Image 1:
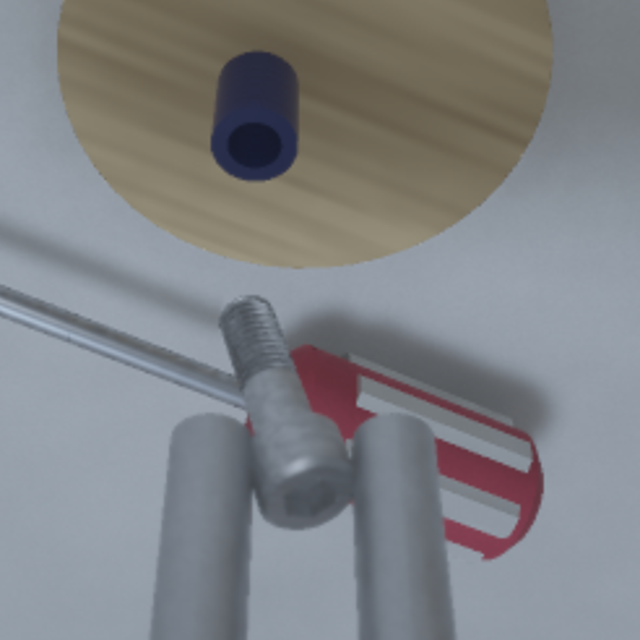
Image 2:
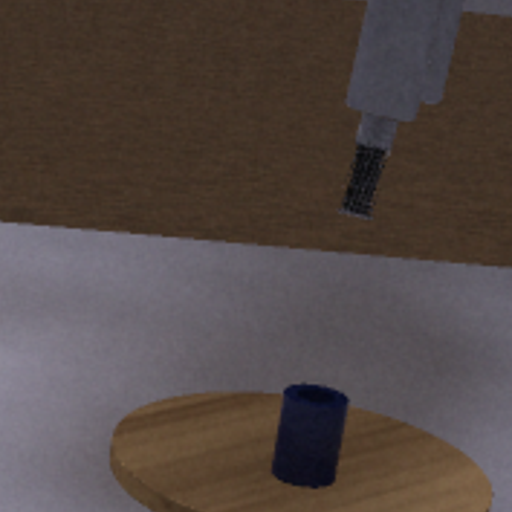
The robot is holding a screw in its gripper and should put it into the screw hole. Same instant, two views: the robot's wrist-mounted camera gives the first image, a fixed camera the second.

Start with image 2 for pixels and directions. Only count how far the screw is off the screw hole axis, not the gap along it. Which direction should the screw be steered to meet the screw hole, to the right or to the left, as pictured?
It should be steered to the left.
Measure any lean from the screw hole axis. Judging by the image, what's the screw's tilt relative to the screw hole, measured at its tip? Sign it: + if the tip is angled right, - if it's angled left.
-5°
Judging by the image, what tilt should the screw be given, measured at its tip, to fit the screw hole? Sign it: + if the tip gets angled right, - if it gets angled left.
5°
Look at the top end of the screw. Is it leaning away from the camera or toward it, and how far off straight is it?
Away from the camera, 15 degrees
